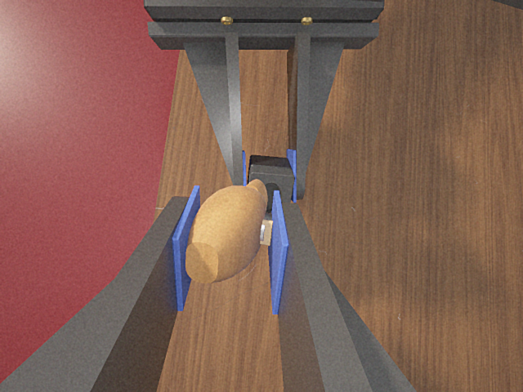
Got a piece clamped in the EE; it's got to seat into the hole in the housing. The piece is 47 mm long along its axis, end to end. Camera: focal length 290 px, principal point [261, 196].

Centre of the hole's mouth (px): [269, 200]
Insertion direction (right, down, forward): [-0.05, -0.48, 0.88]
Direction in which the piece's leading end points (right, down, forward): [0.23, -0.27, 0.94]
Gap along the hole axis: 26.5 mm
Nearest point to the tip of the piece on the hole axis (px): [274, 234]
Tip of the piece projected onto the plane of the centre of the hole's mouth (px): [254, 170]
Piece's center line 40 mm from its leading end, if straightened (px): [260, 281]
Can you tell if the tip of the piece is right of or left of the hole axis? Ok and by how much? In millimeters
Left, 5.4 mm
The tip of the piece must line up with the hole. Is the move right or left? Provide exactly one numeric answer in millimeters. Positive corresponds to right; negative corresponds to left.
5.4
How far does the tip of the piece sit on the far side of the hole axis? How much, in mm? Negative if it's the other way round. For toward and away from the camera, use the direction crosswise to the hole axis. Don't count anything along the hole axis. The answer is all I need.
-16.1
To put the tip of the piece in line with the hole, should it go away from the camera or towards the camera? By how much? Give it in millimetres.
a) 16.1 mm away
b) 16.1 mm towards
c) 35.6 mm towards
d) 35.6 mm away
a
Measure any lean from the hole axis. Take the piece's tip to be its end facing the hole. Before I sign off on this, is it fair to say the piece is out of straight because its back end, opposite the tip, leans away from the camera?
No
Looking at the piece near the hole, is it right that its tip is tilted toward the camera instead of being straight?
No
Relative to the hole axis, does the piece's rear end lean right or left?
Left
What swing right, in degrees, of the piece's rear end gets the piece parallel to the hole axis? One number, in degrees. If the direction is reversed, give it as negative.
14
